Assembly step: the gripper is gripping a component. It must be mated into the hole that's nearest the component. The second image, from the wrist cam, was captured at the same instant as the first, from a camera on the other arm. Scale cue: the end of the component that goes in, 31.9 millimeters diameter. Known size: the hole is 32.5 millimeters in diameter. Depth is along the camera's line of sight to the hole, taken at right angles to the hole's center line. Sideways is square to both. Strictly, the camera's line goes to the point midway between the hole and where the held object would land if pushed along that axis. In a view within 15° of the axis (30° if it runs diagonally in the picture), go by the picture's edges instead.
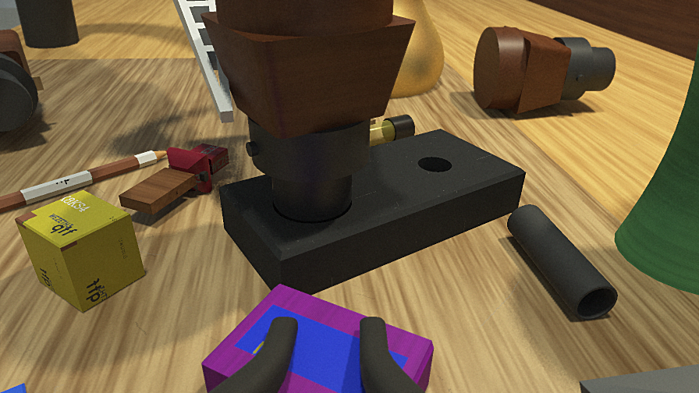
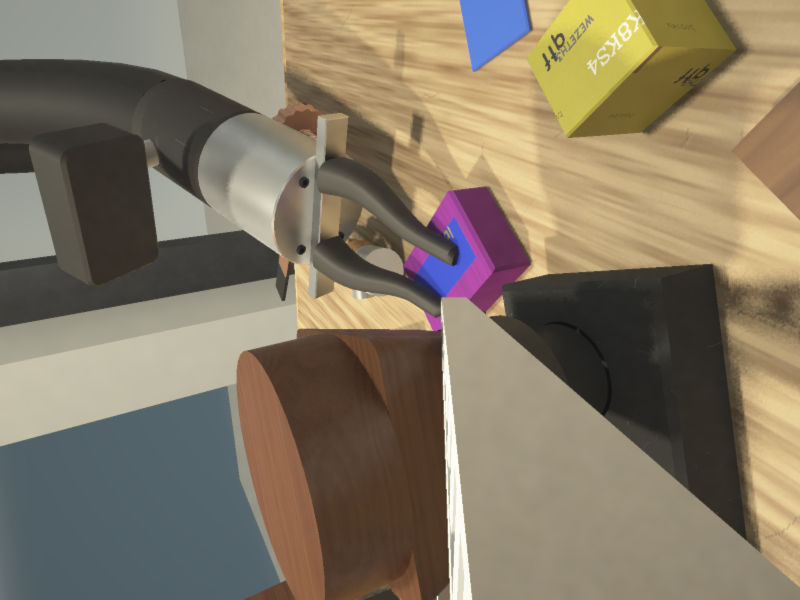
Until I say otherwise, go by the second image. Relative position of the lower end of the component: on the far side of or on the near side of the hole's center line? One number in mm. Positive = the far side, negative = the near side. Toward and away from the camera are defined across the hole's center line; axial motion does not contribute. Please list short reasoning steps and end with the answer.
The second image: leading end at (566, 374), hole at (567, 373)
The first image: leading end at (312, 201), hole at (312, 201)
Let g be the gap along the axis, d the offset away from the second image's camera, and s the offset downward in the second image
s ≈ 0.1 mm
In the second image it looks 0.3 mm out along the axis: 0.74 g + 0.67 d = 0.3
In the first image it looks 0.3 mm out along the axis: 0.86 g - 0.33 d + 0.39 s = 0.3
Solving: g = 0.3 mm, d = 0.1 mm
So: 0.1

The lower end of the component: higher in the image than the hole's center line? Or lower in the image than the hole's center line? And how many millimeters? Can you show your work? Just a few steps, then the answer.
Leading end at (566, 374), hole at (567, 373)
Gap along the axis ≈ 0.3 mm
Pushed straight in, it lands at (566, 374)
Its miss has a component of 0.4 px toward the bottom of the picture
Scale that way ≈ 3.41 px/mm
Offset = 0.4 / 3.41 = 0.1 mm
So: 0.1 mm lower
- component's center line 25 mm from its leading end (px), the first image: (310, 145)
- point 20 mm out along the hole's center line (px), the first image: (311, 157)
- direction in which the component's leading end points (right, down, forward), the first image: [-0.01, 0.86, 0.51]
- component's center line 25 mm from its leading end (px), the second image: (502, 397)
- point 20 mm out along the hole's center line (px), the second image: (516, 392)
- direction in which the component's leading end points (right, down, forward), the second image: [0.86, -0.19, 0.47]
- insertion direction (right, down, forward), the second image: [0.86, -0.19, 0.47]
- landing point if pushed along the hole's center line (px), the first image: (312, 201)
